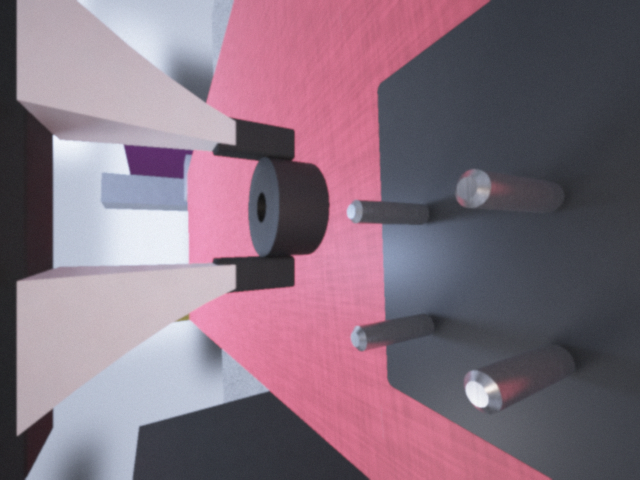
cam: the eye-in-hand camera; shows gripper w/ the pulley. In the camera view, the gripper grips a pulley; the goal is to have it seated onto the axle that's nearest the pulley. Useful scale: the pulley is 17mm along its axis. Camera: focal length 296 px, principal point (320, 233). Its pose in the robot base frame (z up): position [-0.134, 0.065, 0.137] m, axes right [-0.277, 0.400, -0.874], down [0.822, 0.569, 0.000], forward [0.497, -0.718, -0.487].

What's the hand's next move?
It's lined up and straight, so slide it straight on.
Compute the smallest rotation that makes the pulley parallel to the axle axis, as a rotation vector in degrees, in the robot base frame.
[0, 0, 0]
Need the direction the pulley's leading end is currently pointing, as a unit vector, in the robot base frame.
[0.00, 0.00, -1.00]
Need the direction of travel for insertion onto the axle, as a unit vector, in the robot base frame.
[0.00, 0.00, -1.00]
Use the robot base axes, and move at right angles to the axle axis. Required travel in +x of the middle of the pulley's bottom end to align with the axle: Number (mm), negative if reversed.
0.0
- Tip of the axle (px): (351, 211)
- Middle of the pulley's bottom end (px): (307, 209)
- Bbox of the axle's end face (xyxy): [347, 204, 355, 218]
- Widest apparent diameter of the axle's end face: 14 px
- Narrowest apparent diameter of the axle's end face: 8 px
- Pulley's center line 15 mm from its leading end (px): (267, 207)
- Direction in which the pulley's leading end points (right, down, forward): [0.87, 0.00, 0.49]
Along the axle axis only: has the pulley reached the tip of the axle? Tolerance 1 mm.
No
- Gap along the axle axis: 19.0 mm
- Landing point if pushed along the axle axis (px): (351, 211)
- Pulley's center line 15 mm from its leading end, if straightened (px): (267, 207)
